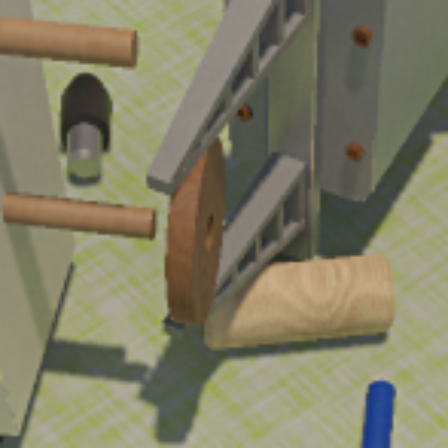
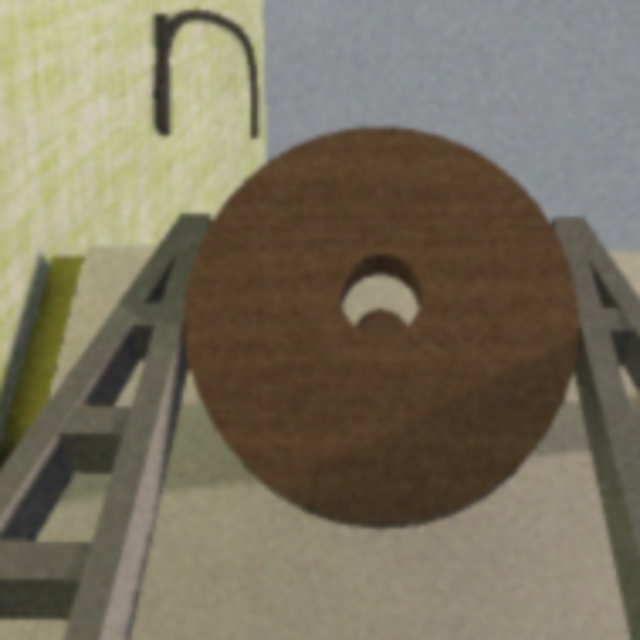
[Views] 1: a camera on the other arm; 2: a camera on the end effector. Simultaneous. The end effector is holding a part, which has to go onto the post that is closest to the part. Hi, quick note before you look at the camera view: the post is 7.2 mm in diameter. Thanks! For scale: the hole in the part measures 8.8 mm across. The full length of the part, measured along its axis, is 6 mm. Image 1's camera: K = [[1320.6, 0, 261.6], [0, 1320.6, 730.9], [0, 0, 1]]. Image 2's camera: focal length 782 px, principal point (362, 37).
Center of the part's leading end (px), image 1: (183, 230)
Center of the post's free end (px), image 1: (154, 224)
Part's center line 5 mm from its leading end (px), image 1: (204, 232)
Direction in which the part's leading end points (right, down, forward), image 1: [-0.99, -0.15, 0.08]
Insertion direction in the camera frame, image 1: [-0.99, -0.14, 0.08]
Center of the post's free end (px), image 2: (381, 338)
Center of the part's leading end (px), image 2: (380, 313)
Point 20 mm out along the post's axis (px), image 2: (382, 274)
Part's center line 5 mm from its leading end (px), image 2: (380, 297)
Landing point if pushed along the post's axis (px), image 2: (380, 333)
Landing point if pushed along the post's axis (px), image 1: (153, 226)
